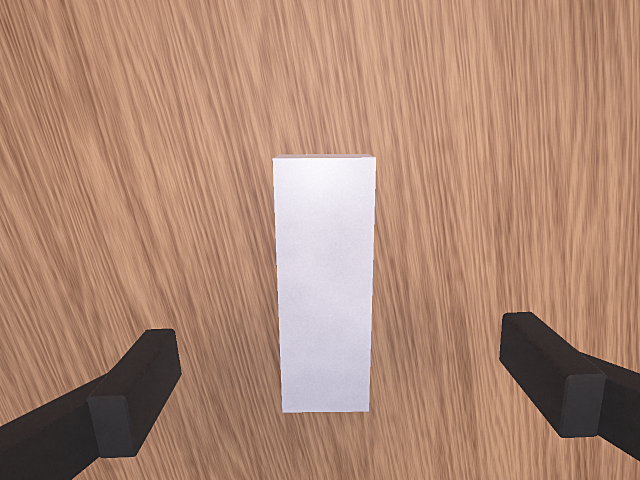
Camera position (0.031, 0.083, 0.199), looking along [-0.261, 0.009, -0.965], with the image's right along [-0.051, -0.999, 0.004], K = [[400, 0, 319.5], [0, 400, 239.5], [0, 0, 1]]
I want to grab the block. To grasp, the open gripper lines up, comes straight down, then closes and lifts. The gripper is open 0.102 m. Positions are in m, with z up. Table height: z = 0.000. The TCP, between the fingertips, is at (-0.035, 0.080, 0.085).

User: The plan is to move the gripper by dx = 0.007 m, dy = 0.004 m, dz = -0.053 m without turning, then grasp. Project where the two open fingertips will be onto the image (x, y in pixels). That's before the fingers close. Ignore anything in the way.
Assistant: (207, 274) and (439, 263)

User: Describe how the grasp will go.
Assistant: The fingers miss it, and close on air.
